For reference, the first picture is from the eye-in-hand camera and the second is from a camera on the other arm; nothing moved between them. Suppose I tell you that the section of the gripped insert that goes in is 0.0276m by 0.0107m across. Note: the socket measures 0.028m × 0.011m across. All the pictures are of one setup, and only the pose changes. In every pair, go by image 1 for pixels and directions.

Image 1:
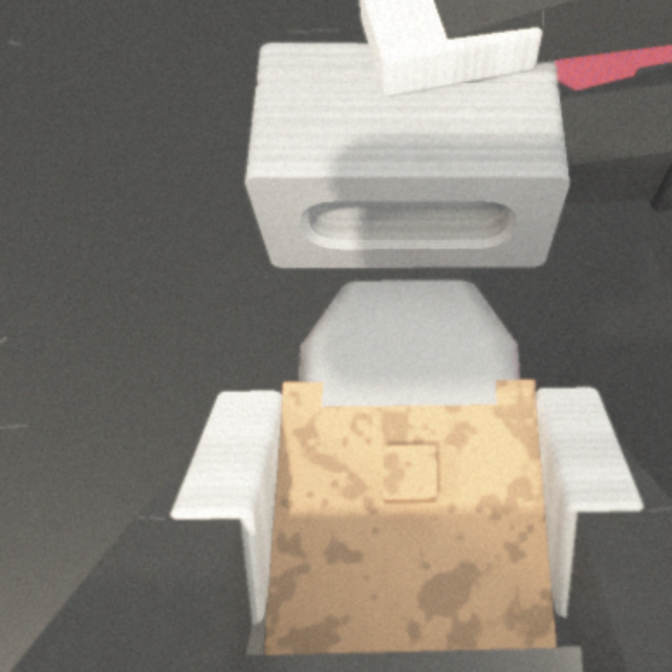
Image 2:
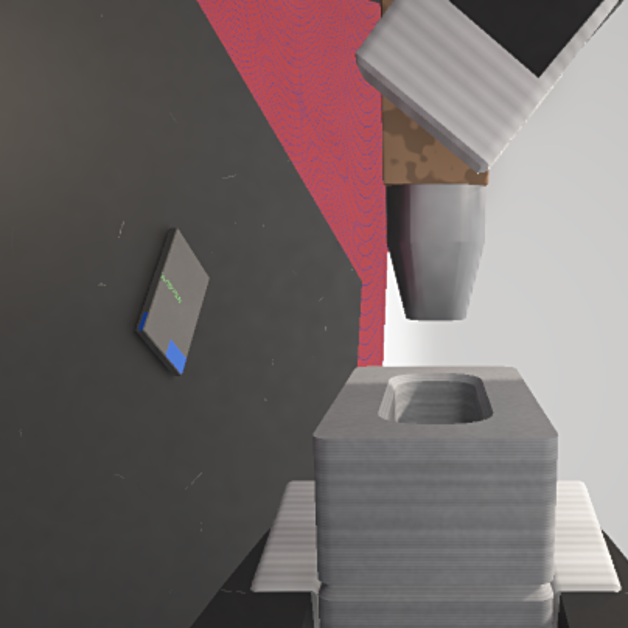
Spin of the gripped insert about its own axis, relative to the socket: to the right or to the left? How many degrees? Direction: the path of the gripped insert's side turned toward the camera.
0°

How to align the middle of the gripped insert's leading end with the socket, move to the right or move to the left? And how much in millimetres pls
0 mm

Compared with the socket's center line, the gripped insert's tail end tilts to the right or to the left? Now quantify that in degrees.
0°

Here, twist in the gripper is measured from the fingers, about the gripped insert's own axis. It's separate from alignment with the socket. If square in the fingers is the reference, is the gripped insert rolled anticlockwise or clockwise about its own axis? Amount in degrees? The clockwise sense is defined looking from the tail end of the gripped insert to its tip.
0°

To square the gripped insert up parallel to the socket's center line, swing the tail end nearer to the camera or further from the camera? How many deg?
0°

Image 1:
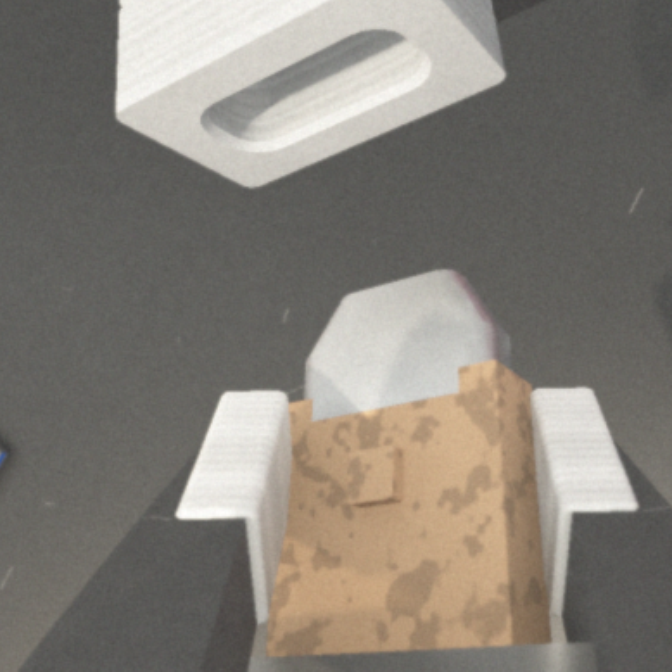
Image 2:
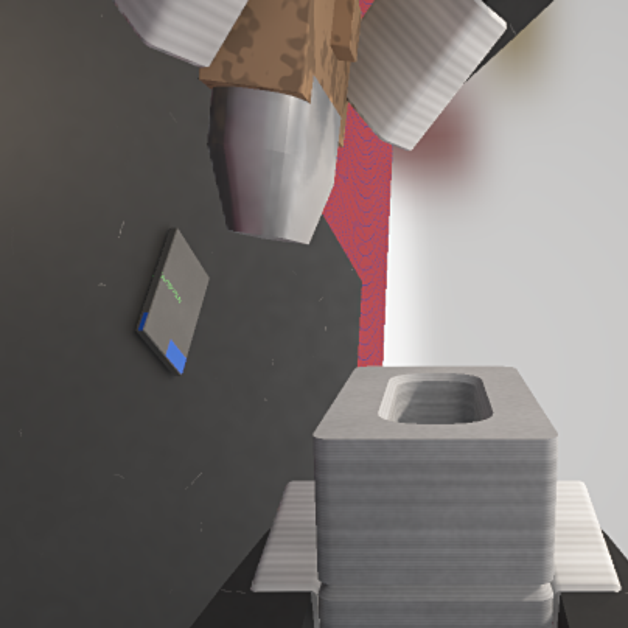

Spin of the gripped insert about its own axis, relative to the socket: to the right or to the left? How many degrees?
1° right

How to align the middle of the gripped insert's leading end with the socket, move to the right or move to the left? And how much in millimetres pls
9 mm left

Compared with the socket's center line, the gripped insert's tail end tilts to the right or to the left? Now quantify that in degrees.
6° left

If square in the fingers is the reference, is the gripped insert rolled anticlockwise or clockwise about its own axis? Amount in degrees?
31° anticlockwise

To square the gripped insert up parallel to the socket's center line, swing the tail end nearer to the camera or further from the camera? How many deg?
5° further

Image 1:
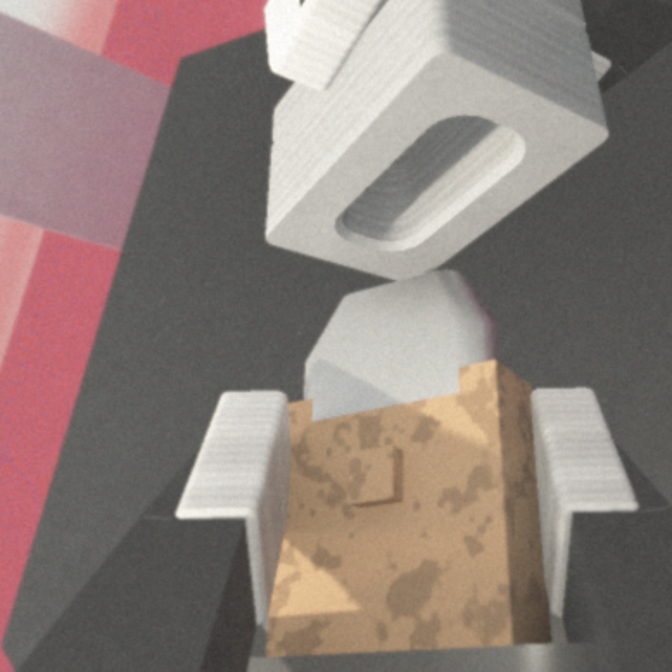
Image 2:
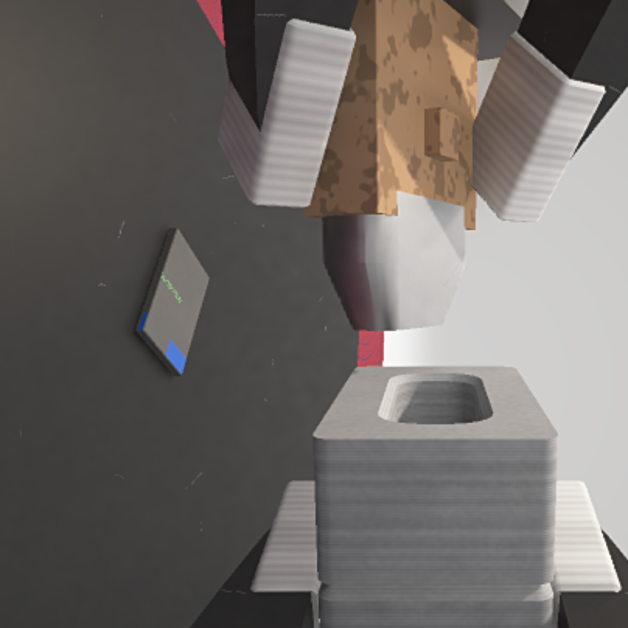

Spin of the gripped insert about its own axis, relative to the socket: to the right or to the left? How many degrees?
26° right

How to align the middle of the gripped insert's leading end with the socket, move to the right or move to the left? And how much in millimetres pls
3 mm right

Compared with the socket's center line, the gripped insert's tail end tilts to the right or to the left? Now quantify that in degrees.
2° left

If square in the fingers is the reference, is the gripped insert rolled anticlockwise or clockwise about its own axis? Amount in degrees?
31° anticlockwise

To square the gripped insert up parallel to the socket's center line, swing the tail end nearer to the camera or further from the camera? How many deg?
2° nearer

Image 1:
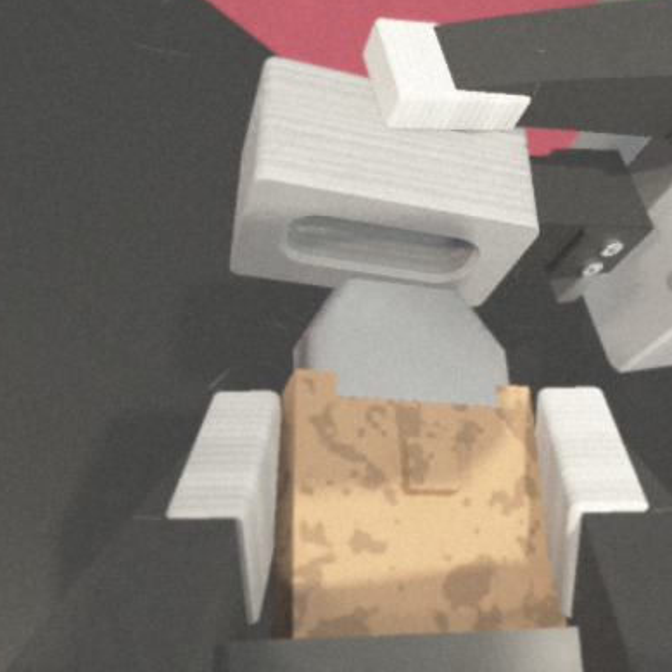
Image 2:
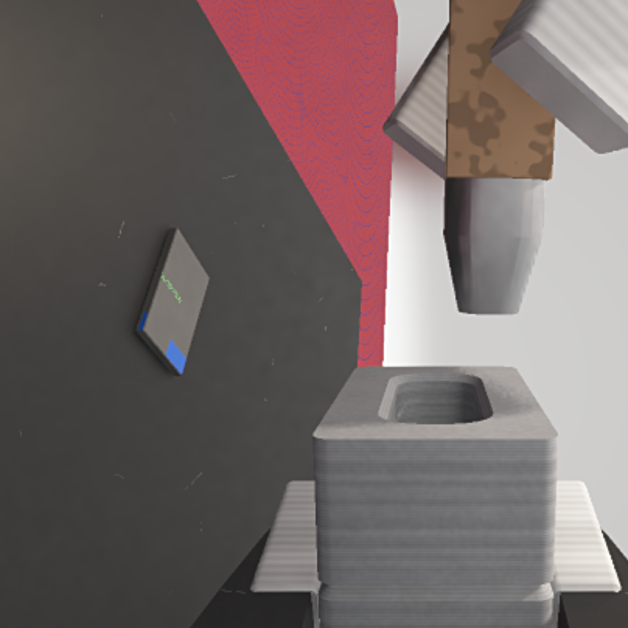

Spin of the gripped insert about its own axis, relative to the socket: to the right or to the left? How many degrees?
1° right

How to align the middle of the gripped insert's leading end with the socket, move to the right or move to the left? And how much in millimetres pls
2 mm left

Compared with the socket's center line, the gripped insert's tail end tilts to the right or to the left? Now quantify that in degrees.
2° right

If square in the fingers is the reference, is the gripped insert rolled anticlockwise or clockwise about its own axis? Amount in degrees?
20° clockwise

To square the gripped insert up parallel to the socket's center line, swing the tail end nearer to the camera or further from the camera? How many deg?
1° further

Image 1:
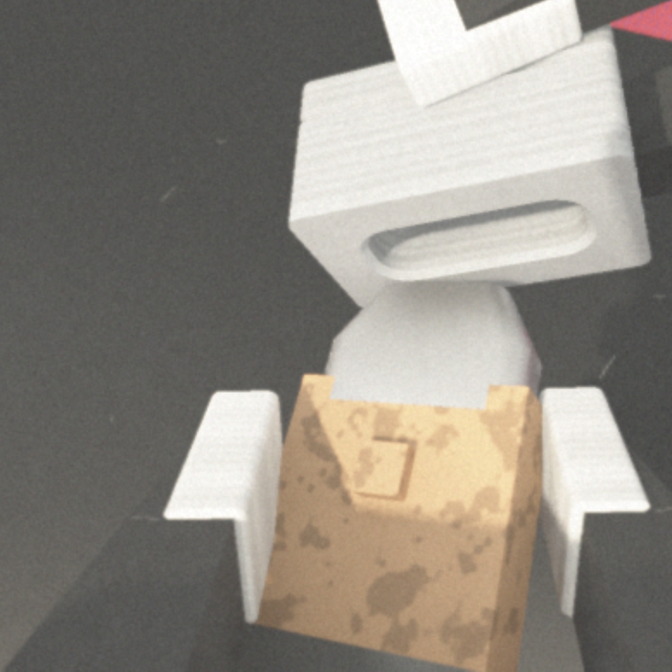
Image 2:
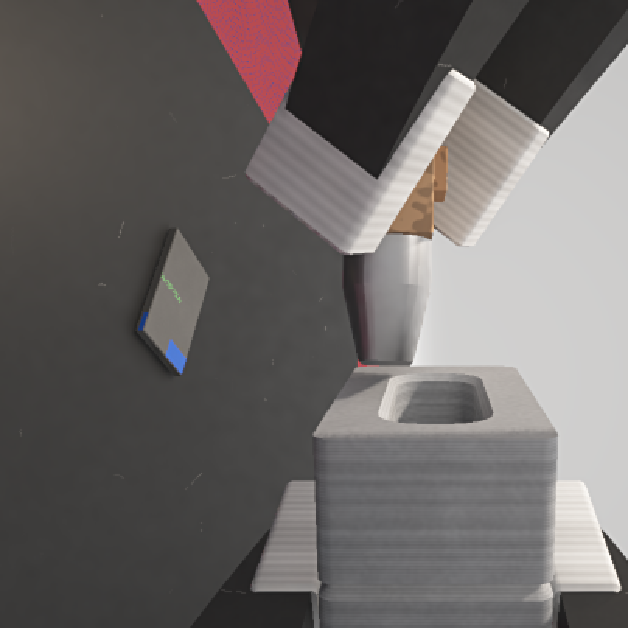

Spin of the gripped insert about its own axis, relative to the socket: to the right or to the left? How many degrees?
3° left

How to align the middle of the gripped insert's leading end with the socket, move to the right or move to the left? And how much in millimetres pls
4 mm right

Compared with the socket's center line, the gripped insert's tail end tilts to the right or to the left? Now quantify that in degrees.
12° left

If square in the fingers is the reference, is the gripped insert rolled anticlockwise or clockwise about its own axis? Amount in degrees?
24° anticlockwise

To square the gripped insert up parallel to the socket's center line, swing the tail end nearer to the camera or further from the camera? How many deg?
3° nearer

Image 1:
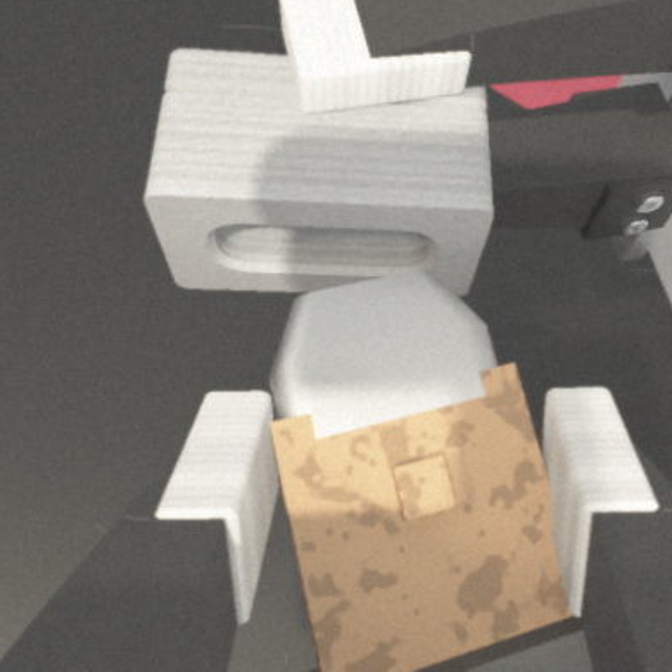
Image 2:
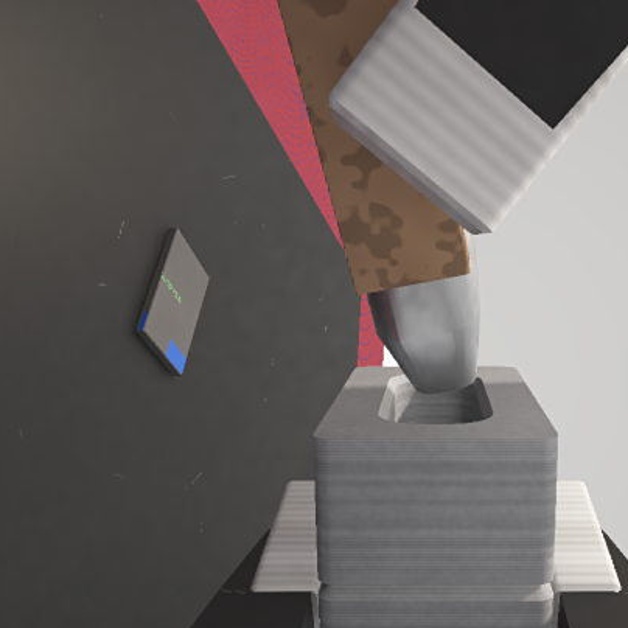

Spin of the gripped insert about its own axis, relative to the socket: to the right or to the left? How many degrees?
3° right

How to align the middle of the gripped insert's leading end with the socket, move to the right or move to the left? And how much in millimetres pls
5 mm left

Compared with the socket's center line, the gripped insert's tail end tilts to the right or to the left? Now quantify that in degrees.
15° right

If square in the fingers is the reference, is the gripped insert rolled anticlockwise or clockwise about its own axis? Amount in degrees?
10° clockwise

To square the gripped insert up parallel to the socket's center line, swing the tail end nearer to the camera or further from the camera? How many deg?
12° nearer
